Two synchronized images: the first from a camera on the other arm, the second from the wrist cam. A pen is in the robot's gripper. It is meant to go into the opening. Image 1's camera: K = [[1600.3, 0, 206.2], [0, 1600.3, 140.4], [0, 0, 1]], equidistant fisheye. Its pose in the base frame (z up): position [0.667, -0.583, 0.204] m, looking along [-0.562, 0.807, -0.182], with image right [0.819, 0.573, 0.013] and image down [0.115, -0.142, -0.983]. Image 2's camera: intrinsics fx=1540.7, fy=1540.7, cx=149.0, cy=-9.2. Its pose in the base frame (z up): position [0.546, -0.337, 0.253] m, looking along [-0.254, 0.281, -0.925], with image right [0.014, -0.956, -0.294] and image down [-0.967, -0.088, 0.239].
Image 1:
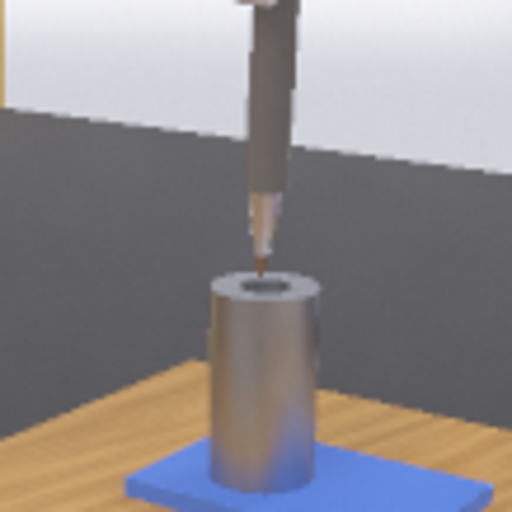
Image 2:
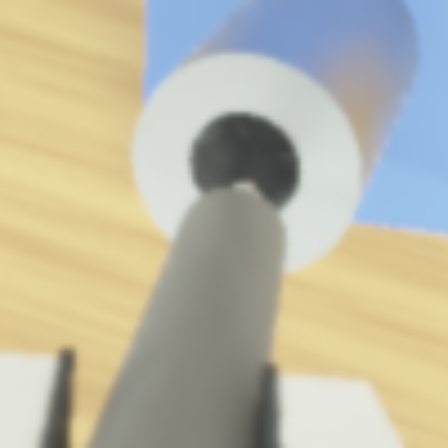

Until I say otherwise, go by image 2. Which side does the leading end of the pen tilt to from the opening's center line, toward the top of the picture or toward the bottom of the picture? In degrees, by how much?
down, 8 deg

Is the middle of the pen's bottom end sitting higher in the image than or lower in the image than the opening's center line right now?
lower

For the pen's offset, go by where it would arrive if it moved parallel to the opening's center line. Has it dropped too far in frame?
Yes

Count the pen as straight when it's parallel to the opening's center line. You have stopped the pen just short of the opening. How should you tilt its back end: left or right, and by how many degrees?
Left, 10°
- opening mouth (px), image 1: (265, 286)
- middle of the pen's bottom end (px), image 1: (260, 275)
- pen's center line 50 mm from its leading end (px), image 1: (273, 55)
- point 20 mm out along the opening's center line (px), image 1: (267, 194)
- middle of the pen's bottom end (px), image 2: (247, 184)
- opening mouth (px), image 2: (244, 166)
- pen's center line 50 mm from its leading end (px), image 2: (201, 354)
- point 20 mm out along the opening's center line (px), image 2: (190, 244)
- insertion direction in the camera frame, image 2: [0.29, -0.24, 0.93]
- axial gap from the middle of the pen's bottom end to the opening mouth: 2 mm
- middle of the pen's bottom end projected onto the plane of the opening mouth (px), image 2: (253, 176)
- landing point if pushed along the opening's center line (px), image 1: (259, 286)

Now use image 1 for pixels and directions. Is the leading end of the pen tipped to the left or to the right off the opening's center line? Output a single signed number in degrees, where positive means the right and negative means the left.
-2

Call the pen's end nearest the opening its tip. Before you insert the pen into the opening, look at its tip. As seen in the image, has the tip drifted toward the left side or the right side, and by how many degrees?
The left side, 2 degrees
